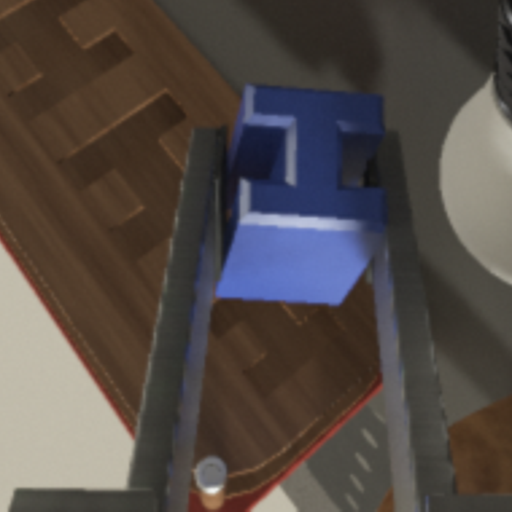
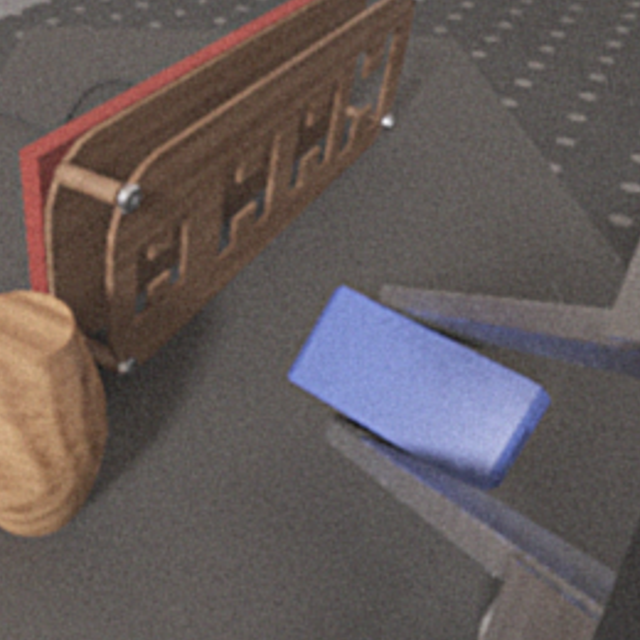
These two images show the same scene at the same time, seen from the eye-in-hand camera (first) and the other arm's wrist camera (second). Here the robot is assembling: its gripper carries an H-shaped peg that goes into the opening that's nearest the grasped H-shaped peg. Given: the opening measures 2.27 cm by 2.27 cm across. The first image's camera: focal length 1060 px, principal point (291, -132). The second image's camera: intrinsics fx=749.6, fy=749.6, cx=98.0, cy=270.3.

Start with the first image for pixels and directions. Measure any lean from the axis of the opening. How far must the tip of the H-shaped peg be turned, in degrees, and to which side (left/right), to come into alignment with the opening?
6 degrees, right

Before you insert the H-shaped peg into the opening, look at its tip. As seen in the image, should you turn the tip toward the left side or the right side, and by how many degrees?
The right side, 6 degrees

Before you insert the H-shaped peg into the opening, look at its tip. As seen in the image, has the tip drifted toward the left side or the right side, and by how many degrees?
The left side, 6 degrees

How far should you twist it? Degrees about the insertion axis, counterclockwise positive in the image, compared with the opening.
+41

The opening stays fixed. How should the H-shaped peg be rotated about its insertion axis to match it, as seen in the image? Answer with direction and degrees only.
counterclockwise 41 degrees

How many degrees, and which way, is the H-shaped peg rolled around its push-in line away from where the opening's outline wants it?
41° clockwise.

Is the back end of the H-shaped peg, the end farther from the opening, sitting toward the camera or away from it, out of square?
Toward the camera

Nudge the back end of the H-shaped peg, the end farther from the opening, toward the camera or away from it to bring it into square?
Away from it

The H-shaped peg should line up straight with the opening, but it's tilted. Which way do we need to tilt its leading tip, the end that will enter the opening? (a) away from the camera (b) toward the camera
b
